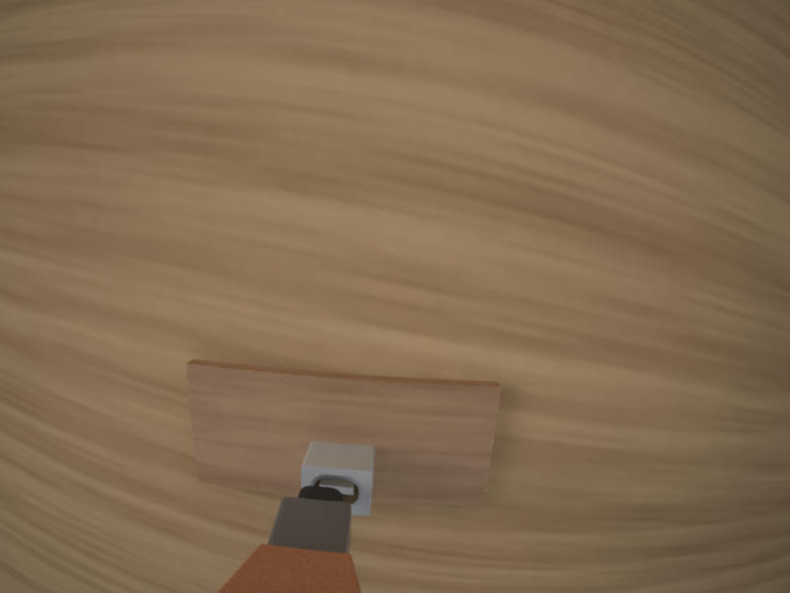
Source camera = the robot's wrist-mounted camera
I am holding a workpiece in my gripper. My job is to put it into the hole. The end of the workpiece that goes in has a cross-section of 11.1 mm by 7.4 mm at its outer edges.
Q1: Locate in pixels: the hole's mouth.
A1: (336, 491)
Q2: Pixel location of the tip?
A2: (321, 497)
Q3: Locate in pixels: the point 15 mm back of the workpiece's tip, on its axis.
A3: (312, 539)
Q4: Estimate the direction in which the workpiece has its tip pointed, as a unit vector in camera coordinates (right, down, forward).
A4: [0.00, -0.25, 0.97]
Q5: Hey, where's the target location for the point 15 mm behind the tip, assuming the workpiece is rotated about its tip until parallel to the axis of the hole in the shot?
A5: (311, 533)
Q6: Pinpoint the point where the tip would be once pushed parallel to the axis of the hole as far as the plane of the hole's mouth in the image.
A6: (323, 488)
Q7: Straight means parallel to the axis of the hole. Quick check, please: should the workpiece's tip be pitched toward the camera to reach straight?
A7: No
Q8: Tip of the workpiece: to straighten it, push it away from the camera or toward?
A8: Away
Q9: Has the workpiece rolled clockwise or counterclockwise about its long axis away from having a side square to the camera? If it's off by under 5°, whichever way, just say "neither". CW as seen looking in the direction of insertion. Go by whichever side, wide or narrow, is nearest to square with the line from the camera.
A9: Counterclockwise
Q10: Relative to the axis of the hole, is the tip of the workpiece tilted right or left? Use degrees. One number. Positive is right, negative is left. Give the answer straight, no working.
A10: -2
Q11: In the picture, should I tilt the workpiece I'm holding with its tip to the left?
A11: No
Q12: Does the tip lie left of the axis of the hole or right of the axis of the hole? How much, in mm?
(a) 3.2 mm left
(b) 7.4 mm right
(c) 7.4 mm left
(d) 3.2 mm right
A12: a
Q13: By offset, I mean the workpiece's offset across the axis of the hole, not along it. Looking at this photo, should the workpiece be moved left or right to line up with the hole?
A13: It should be moved right.
